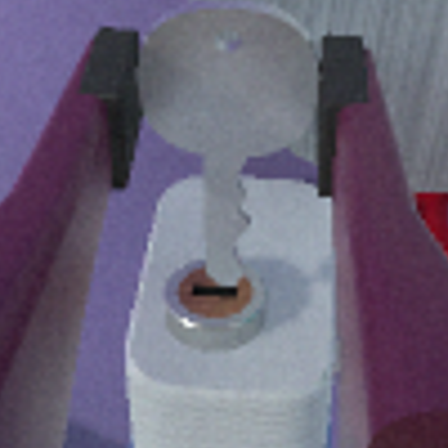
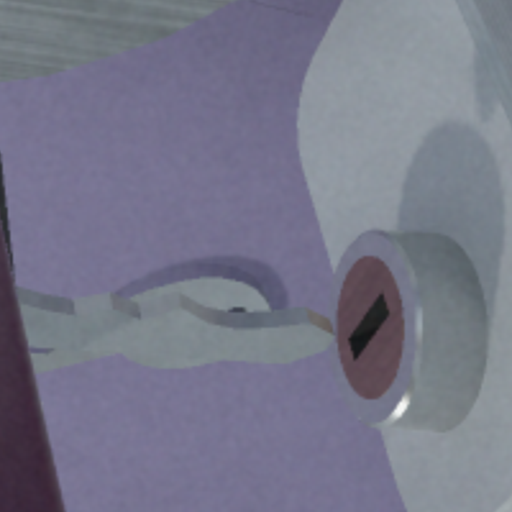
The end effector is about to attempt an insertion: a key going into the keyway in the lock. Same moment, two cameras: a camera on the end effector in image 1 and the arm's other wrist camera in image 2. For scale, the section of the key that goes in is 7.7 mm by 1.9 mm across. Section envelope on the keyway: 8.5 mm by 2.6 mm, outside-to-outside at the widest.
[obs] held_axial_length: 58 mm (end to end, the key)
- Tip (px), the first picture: [227, 282]
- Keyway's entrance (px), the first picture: [215, 291]
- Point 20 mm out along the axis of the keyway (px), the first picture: [214, 212]
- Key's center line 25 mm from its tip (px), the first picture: [228, 176]
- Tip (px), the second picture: [327, 334]
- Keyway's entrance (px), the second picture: [368, 327]
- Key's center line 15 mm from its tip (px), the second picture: [169, 324]
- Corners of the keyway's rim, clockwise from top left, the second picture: [382, 290], [390, 314], [355, 362], [348, 339]
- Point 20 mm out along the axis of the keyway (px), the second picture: [164, 313]
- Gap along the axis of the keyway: 5.7 mm
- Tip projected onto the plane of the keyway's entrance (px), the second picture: [387, 338]
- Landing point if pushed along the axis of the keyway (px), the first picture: [227, 303]
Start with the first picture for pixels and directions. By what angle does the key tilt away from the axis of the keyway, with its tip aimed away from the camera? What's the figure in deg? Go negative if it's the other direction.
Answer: 0
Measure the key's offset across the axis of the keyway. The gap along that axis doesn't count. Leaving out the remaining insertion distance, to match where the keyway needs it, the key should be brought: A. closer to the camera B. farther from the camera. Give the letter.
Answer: B
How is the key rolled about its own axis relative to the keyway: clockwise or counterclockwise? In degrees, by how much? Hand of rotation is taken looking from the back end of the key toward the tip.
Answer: 2 deg counterclockwise
